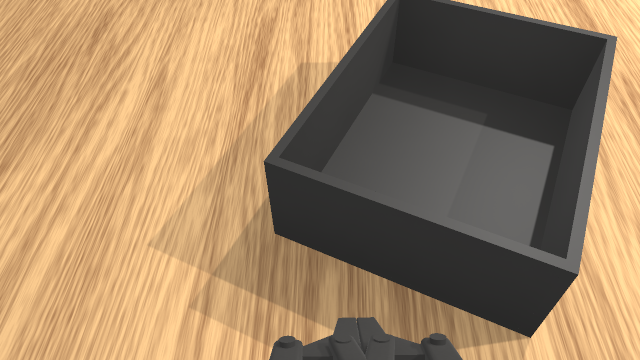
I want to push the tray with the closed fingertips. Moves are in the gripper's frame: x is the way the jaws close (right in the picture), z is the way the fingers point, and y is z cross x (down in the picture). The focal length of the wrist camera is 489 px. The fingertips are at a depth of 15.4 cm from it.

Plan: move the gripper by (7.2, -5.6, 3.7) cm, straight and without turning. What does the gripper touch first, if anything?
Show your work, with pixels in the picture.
Path of the gripper's tip: (356, 339) to (536, 152)
Height above the table: 2.5 cm to 4.1 cm
After 3.6 cm, a finger hits the tray at (446, 244).
Answer: The tray
